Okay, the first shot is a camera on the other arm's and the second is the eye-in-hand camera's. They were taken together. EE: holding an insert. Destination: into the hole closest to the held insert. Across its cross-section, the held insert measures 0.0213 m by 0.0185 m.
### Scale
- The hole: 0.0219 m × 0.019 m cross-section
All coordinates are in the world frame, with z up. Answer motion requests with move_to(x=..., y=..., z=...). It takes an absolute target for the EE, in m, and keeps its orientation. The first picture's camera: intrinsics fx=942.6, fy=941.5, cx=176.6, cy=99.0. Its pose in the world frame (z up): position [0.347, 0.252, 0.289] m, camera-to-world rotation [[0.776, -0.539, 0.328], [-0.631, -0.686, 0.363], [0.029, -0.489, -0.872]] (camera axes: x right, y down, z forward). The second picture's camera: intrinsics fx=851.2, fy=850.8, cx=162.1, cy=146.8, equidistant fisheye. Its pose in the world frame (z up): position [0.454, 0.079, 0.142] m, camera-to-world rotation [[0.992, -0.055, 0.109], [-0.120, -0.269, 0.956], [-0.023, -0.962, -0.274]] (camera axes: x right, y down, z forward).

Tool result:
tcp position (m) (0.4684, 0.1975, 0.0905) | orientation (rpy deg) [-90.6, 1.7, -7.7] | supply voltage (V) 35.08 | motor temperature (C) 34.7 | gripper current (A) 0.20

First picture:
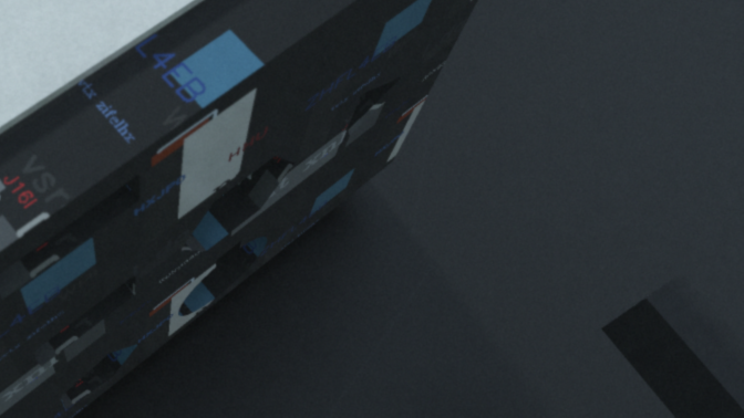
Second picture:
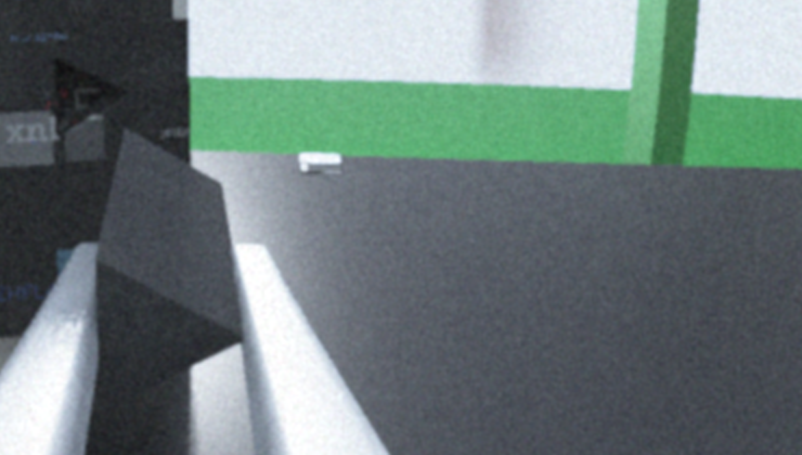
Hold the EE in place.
move_to(x=0.4684, y=0.1975, z=0.0905)
